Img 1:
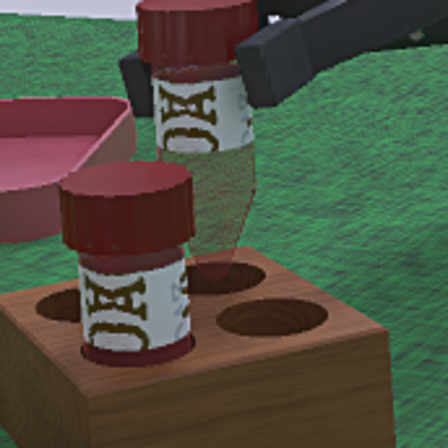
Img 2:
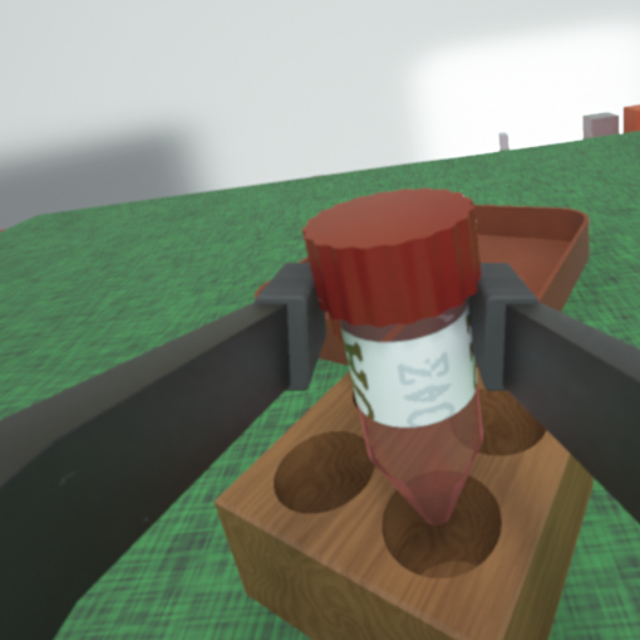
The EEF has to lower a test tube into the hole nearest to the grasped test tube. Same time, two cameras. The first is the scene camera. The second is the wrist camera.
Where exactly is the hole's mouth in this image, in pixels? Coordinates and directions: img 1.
[213, 278]

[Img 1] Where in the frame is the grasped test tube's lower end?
[214, 274]

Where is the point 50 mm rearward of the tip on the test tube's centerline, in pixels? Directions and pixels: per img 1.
[202, 98]

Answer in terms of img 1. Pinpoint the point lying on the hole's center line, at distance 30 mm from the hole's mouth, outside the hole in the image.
[205, 172]

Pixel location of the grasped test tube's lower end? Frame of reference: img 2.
[437, 512]

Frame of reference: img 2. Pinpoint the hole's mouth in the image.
[440, 518]

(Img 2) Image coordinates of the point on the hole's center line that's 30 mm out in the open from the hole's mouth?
[425, 418]

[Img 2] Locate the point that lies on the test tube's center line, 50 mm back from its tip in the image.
[407, 336]

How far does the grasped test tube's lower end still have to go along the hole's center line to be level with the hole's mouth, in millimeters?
1.2 mm

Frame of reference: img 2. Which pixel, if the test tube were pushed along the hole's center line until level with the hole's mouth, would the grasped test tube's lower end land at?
[437, 516]

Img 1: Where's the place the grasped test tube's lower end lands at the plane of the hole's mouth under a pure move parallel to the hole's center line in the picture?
[214, 279]

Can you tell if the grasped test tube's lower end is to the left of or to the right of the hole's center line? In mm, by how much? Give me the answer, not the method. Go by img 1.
right, 0.3 mm

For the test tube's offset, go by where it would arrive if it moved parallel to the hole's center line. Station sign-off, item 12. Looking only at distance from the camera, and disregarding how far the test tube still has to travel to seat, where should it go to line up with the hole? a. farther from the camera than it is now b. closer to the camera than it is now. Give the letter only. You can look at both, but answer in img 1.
a

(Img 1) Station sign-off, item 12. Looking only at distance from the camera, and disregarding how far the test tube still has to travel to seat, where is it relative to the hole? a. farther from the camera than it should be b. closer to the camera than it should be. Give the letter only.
b
